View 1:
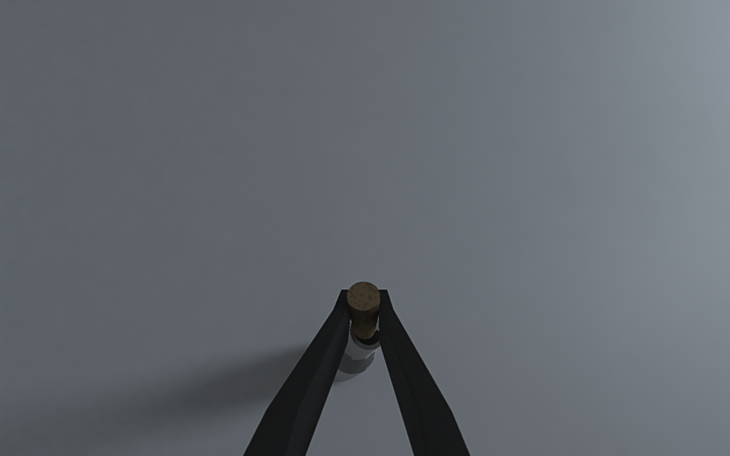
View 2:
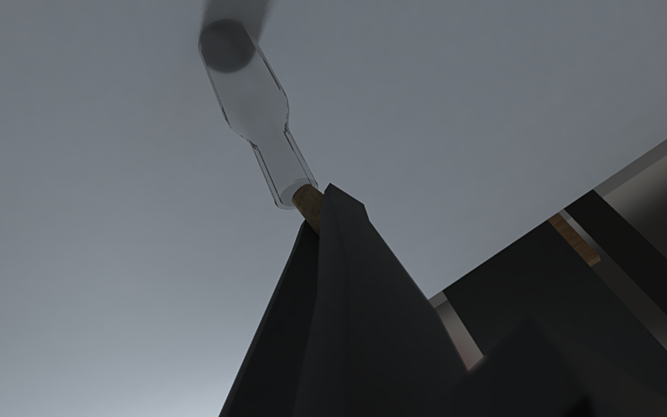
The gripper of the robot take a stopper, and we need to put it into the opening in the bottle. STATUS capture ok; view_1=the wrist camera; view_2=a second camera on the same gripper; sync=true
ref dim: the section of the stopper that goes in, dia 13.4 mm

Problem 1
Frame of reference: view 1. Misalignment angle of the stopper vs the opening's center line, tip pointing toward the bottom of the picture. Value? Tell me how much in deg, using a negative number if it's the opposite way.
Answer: 15

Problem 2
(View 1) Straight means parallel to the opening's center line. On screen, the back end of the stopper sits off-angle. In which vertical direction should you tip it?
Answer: Down

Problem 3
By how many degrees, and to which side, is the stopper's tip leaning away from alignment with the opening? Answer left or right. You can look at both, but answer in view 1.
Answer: 11 degrees, right

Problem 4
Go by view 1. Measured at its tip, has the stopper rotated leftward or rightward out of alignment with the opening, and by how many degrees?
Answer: Rightward, 11°
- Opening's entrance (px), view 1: (368, 330)
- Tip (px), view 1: (364, 329)
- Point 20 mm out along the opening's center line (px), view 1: (376, 322)
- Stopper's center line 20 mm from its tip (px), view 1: (363, 309)
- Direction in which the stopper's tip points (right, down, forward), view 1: [0.02, 0.64, 0.77]
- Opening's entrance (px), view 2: (296, 194)
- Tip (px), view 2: (301, 194)
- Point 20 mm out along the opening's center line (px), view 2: (315, 234)
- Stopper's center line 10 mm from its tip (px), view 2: (318, 210)
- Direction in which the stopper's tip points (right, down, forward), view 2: [-0.66, -0.63, 0.39]
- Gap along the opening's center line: 1.8 mm
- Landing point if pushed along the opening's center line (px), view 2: (300, 190)
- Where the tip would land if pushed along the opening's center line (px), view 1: (364, 330)
